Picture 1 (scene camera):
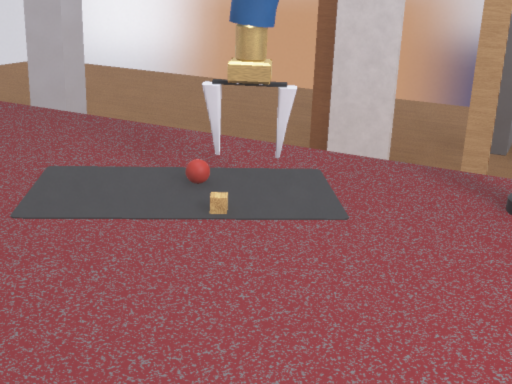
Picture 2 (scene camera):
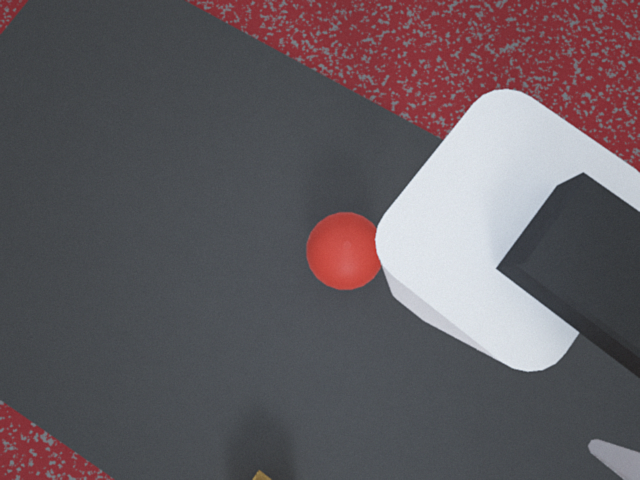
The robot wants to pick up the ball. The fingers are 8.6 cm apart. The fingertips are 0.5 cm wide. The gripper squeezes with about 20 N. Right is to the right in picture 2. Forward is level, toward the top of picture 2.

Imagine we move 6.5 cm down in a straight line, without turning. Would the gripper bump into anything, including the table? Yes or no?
Yes
